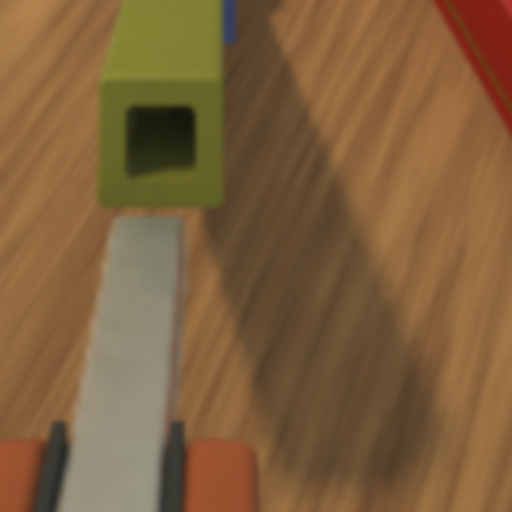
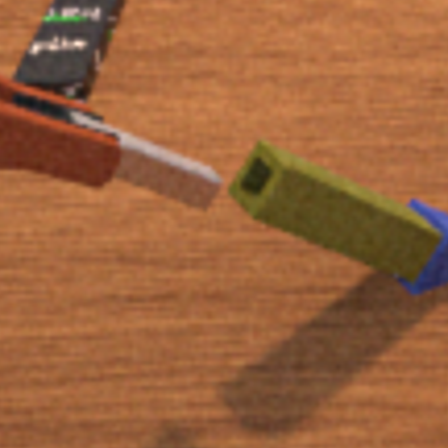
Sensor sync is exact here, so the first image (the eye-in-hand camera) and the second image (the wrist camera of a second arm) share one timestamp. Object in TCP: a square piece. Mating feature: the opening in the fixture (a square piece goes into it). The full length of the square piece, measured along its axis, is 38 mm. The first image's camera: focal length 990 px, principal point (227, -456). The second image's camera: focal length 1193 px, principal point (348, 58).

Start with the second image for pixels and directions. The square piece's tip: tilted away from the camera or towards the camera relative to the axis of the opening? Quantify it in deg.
0 deg
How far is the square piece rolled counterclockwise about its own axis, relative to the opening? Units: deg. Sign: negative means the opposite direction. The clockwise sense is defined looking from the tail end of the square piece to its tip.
0
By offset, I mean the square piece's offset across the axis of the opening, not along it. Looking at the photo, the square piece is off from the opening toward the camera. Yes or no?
No
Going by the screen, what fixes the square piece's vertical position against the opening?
Bring it higher
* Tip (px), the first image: (148, 255)
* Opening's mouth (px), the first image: (160, 142)
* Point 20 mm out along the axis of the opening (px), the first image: (146, 246)
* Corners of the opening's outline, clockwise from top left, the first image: (125, 104), (196, 104), (196, 180), (124, 180)
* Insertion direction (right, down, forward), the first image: [0.00, 0.11, 0.99]
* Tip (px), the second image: (206, 189)
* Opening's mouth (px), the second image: (256, 178)
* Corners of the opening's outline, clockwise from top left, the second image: (257, 154), (274, 171), (254, 202), (238, 185)
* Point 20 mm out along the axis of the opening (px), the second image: (187, 148)
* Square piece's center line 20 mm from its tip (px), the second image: (133, 160)
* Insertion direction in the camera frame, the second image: [0.68, 0.38, 0.63]
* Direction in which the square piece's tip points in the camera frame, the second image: [0.69, 0.37, 0.63]
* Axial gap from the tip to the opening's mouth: 9.5 mm
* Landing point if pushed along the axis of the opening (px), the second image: (239, 202)
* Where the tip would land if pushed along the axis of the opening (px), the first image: (154, 205)
